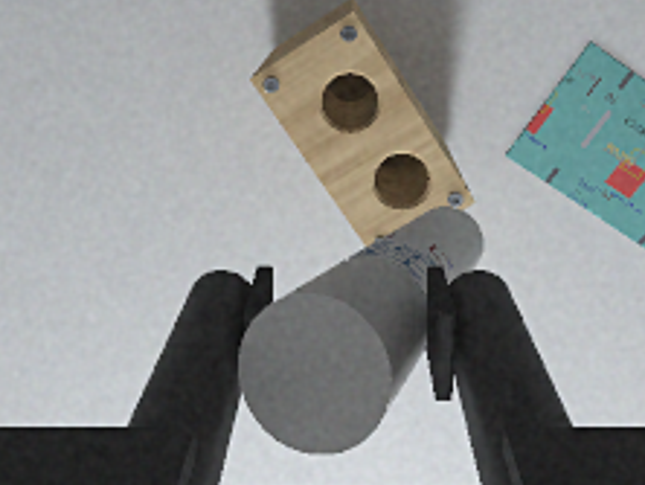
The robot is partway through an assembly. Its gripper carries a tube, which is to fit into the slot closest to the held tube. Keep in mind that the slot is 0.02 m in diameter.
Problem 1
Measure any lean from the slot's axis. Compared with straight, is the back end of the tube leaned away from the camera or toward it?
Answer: Toward the camera
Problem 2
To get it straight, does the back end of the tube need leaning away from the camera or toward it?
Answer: Away from the camera
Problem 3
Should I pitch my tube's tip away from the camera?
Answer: No.
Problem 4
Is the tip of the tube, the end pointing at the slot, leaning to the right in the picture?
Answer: Yes
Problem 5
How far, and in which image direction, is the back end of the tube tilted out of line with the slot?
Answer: 12° to the left
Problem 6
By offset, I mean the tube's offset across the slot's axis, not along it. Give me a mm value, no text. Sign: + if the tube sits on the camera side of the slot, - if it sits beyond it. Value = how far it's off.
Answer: 4
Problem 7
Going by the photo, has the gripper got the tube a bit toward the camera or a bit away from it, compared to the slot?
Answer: A bit toward the camera, 4 mm.
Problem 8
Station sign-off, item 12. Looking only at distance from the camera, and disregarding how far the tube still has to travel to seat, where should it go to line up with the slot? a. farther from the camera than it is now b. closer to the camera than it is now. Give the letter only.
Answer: a
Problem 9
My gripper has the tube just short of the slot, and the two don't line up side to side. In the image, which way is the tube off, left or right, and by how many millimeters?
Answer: Right, 8 mm
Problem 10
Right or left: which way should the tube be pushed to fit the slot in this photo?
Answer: It should be pushed to the left.
